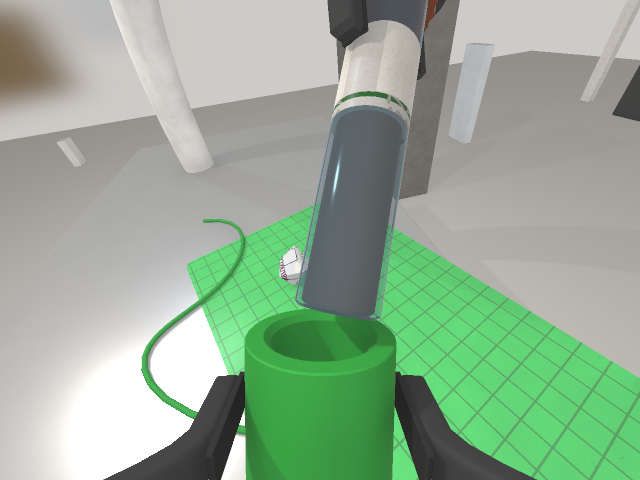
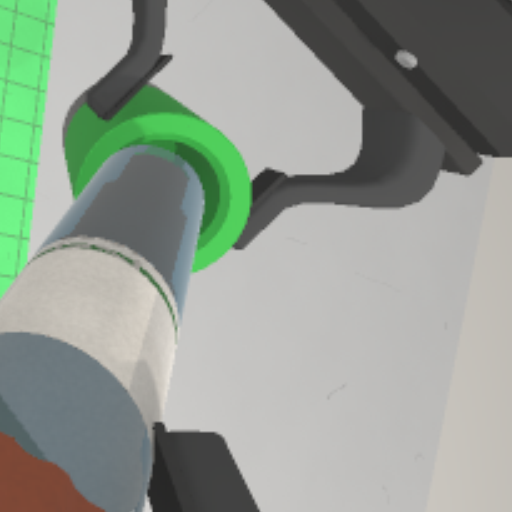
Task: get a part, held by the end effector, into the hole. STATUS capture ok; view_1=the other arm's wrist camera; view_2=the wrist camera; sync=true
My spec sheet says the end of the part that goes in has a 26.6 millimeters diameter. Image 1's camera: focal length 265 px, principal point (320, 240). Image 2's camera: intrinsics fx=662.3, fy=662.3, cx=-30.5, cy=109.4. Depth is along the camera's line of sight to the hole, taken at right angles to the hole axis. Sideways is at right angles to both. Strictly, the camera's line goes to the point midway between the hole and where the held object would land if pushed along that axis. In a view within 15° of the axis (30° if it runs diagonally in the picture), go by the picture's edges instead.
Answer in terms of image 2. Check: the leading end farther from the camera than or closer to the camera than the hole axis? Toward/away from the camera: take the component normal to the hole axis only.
Closer
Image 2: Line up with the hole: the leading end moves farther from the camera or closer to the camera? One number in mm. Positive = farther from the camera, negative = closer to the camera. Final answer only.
+4
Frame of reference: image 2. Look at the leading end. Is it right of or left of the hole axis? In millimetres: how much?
Left, 3 mm
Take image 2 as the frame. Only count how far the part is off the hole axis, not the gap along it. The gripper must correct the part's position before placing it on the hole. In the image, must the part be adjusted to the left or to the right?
To the right
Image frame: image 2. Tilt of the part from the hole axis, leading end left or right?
Right
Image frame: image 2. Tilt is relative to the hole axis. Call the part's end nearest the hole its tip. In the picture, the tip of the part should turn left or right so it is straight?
left
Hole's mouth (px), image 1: (320, 332)
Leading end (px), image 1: (336, 311)
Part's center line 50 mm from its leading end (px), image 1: (363, 161)
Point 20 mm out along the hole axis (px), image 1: (321, 266)
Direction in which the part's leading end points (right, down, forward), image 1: [-0.19, 0.97, -0.17]
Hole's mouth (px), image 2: (162, 197)
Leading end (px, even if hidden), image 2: (147, 196)
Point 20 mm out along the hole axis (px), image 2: (179, 224)
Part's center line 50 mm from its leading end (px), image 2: (107, 284)
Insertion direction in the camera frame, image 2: [0.09, -0.17, 0.98]
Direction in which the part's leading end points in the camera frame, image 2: [0.38, -0.19, 0.90]
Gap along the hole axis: 6 mm
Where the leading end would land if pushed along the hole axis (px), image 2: (143, 189)
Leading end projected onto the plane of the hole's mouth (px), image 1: (336, 329)
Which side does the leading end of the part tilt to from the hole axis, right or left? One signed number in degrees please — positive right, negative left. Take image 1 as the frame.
-10
